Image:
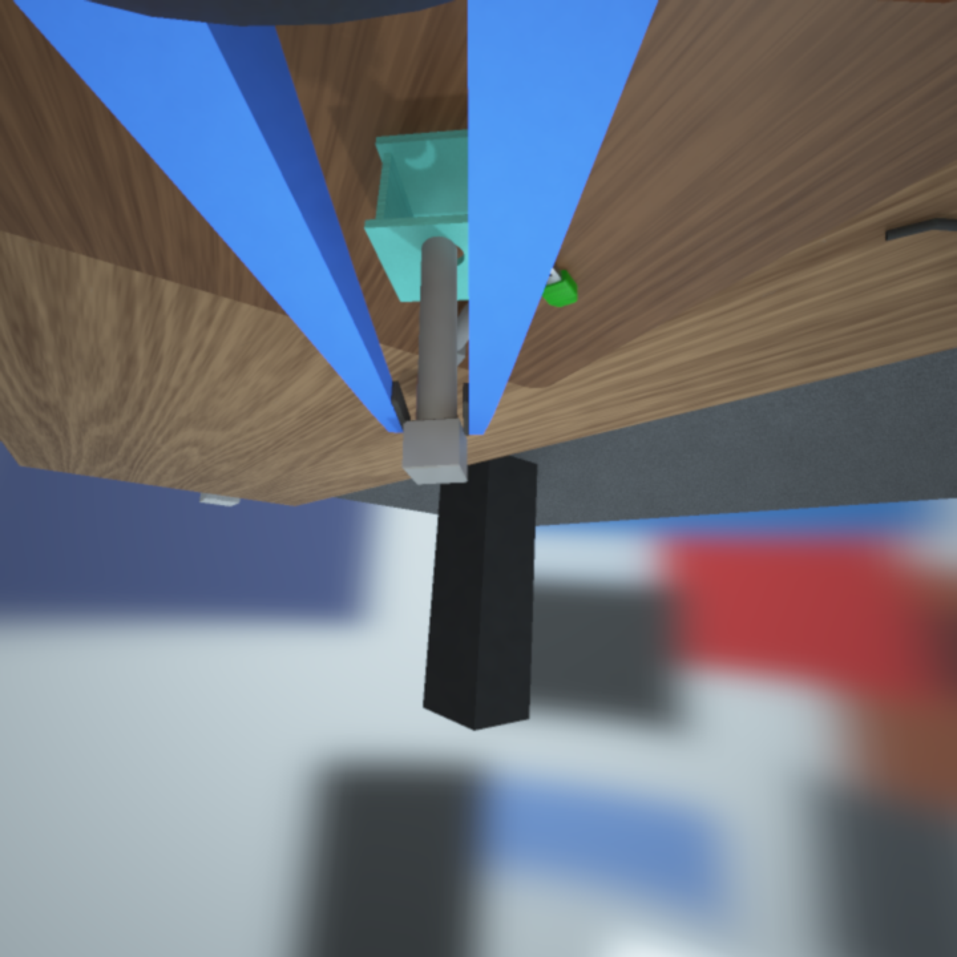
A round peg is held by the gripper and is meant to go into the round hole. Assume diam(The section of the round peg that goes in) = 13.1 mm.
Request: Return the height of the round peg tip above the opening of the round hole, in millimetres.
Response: 0.8 mm

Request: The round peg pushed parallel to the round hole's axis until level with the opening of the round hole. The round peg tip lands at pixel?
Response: [439, 248]

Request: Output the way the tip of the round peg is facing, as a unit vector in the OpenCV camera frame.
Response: [-0.02, -0.96, 0.29]

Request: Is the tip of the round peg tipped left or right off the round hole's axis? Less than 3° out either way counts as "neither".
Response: left

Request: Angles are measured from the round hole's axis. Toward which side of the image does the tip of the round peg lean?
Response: Left

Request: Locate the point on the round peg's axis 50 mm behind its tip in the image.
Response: [437, 371]

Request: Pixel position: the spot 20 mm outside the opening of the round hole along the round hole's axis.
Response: [442, 302]

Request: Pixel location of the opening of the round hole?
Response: [446, 255]

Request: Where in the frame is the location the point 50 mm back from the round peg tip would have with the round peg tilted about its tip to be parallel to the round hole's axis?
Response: [427, 376]

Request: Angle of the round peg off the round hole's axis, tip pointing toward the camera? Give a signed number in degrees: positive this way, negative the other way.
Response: -5

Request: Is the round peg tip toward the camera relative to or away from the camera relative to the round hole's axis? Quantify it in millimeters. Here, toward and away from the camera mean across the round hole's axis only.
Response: toward, 3.0 mm

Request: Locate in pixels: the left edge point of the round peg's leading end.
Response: [421, 248]

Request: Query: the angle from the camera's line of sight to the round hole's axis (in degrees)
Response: 52°

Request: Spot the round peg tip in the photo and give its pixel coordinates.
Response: [439, 250]
